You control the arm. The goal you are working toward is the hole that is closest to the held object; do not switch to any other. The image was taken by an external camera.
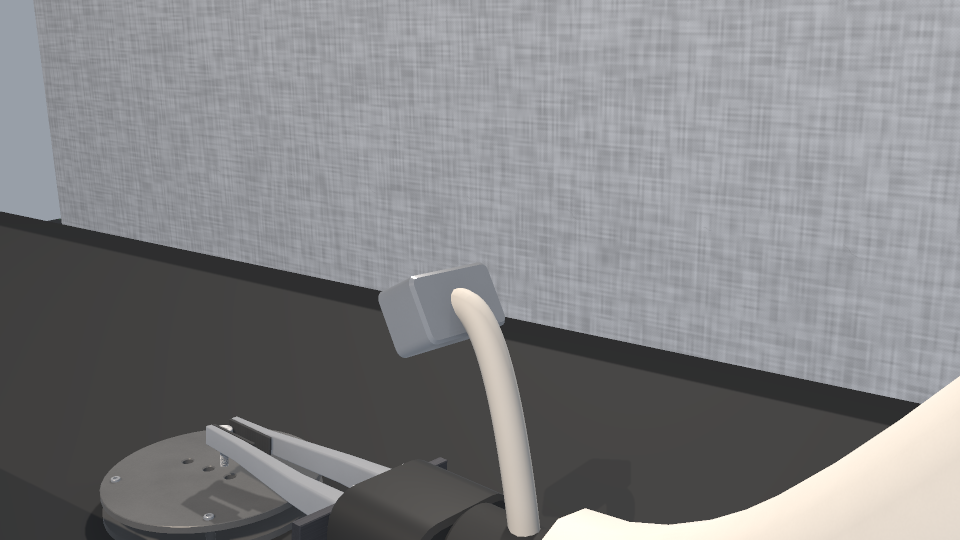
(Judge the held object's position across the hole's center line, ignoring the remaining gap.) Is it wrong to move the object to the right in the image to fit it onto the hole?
No
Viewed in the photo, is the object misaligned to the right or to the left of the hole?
Left
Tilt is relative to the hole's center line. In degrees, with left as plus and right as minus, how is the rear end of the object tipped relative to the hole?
-4.7°
